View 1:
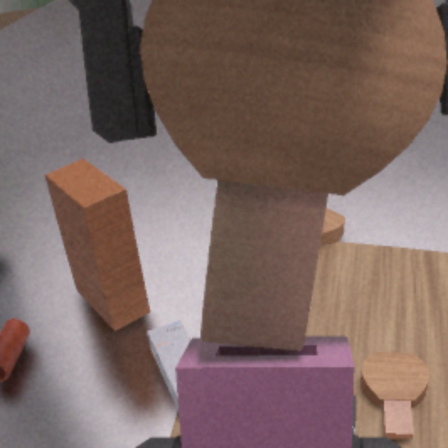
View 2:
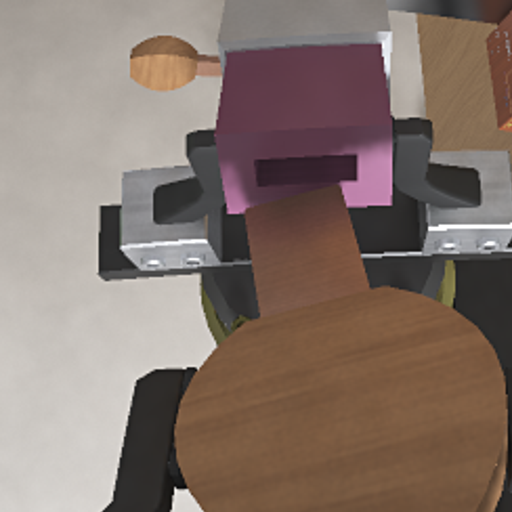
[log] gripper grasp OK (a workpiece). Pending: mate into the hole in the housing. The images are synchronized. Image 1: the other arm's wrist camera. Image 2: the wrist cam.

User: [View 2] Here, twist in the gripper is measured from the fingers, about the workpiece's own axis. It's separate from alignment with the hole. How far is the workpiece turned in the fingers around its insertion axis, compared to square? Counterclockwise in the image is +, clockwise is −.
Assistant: 7°
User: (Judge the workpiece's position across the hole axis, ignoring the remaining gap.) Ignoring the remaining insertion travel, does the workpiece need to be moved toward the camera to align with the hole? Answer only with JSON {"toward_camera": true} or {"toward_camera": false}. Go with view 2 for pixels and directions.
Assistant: {"toward_camera": true}
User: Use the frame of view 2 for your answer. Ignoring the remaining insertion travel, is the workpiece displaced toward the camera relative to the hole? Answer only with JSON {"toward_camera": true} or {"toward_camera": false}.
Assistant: {"toward_camera": false}
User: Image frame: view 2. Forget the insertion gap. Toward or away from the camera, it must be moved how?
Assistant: Toward the camera
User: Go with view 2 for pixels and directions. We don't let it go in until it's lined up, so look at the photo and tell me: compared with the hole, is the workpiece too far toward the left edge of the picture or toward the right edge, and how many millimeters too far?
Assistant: Toward the left edge, 1.6 mm
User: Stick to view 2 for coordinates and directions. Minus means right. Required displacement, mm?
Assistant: -1.6 mm
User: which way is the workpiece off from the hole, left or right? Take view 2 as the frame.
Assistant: left
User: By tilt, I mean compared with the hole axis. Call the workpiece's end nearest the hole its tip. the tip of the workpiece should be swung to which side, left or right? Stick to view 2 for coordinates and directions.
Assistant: right
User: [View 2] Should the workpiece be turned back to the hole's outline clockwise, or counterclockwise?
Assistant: clockwise
